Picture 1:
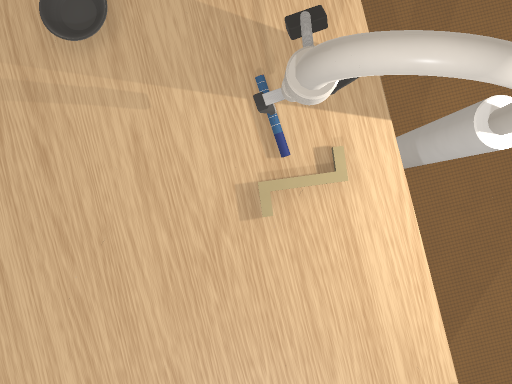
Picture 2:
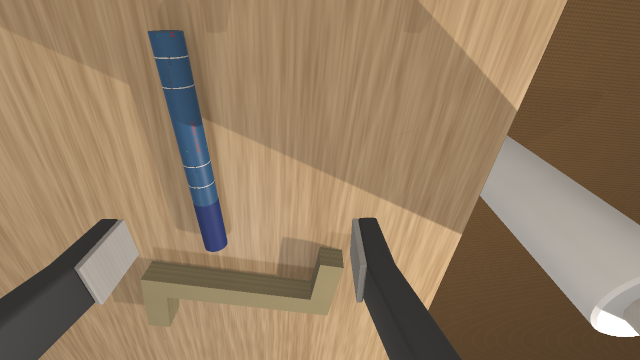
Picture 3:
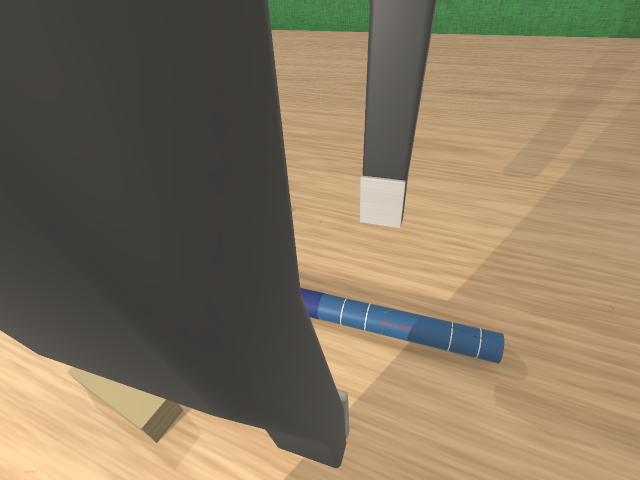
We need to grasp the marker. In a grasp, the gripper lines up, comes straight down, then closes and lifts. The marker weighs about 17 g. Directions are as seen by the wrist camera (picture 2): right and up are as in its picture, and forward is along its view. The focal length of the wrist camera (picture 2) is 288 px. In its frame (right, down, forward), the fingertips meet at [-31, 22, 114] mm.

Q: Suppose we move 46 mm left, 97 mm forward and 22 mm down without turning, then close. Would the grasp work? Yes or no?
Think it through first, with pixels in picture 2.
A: Open fingertips: [156, 240] and [274, 240]
Their height above the table: 8 mm
Way in: clear.
The fingers overlap it by 8 mm from their tips.
Width at the pads: 15 mm
Once gripped, the pads press on it about 5° from head-on.
Weight: about 17 g
Center of mass: [196, 159], 65 mm horizontally from the middle of where it's gripped
The pads can hold that.
Answer: Yes
